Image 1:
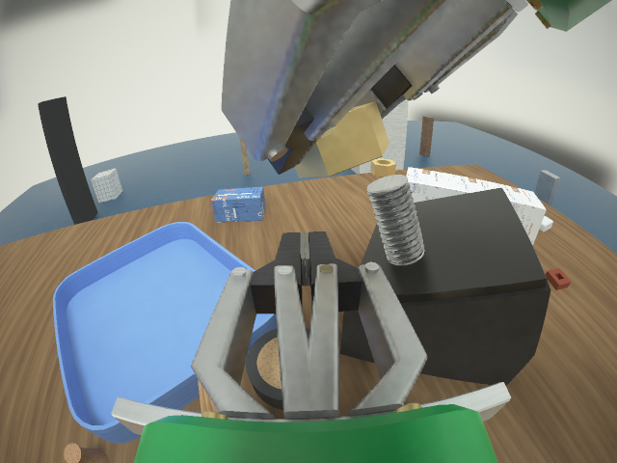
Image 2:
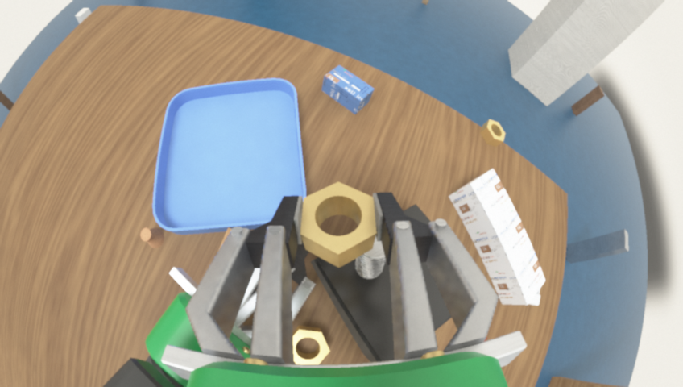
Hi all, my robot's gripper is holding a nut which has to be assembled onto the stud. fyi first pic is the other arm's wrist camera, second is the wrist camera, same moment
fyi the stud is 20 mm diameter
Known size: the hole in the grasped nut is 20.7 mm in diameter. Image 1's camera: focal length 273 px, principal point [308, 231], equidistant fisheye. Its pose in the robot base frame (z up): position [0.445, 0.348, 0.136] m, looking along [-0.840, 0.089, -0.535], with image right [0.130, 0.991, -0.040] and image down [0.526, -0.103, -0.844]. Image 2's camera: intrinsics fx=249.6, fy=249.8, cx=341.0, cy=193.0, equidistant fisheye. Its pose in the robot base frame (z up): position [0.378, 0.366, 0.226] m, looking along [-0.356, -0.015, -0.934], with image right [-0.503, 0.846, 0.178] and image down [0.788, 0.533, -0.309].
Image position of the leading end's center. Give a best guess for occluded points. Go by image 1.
[345, 159]
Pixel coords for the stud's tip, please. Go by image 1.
[386, 182]
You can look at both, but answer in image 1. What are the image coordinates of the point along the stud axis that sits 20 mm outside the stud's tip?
[372, 139]
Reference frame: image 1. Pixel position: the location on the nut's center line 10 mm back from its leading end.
[336, 134]
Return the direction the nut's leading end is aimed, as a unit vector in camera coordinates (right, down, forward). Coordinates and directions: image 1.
[0.36, 0.85, 0.38]
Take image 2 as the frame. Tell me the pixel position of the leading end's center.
[339, 232]
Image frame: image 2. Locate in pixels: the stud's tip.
[375, 242]
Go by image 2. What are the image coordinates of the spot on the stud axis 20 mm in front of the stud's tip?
[379, 225]
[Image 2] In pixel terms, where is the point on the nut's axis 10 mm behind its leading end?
[338, 222]
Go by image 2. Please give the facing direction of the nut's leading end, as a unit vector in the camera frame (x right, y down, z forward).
[0.01, 0.59, 0.81]
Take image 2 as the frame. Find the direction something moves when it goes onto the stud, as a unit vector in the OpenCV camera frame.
[0.01, 0.60, 0.80]
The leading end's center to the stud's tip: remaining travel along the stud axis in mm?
18.3 mm
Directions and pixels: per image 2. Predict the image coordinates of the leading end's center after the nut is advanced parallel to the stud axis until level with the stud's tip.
[339, 247]
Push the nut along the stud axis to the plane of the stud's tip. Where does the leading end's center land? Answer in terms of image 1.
[360, 203]
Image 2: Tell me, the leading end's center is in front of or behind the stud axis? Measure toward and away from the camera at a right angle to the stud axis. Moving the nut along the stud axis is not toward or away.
In front
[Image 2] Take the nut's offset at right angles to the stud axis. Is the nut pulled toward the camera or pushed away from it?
pulled
